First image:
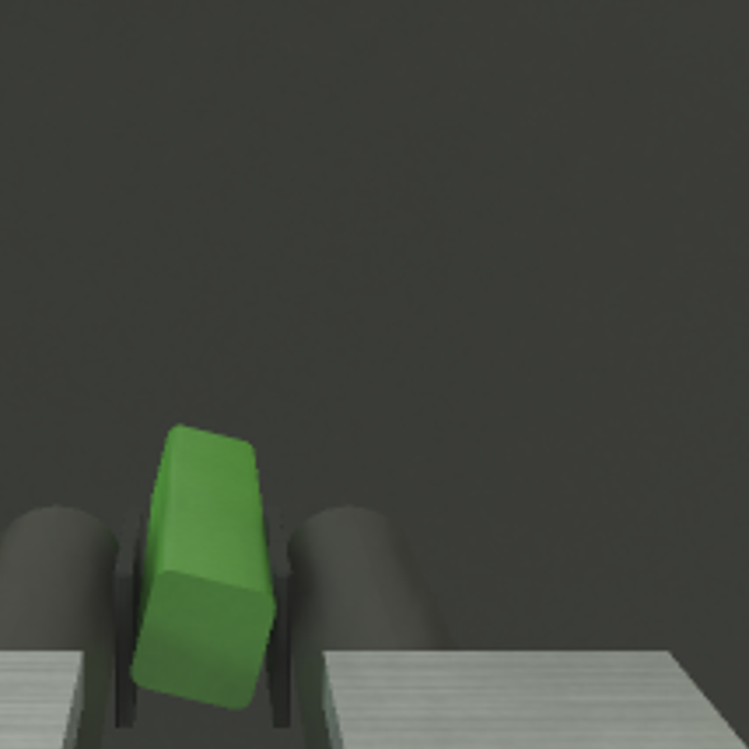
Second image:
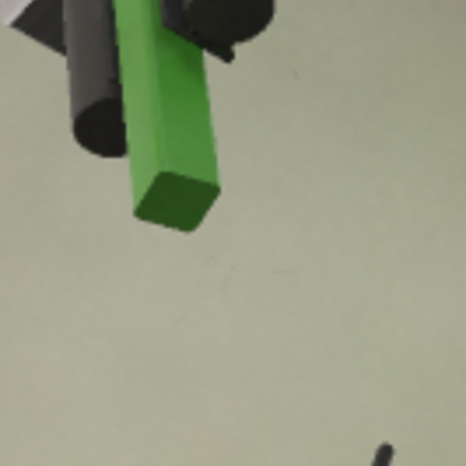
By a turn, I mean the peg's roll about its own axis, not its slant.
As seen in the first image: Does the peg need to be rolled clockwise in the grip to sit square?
No

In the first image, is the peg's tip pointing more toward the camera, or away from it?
Away
